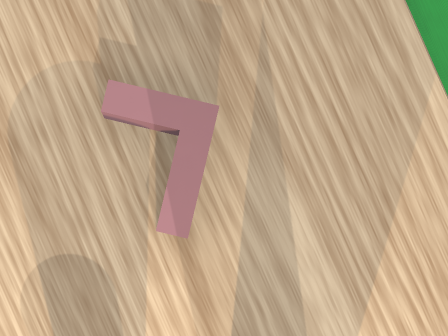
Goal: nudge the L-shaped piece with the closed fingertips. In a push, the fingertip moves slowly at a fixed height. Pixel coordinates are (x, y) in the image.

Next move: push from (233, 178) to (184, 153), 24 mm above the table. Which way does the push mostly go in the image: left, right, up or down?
left

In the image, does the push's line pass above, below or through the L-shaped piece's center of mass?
Through it

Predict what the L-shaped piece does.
It slides along with almost no turn.
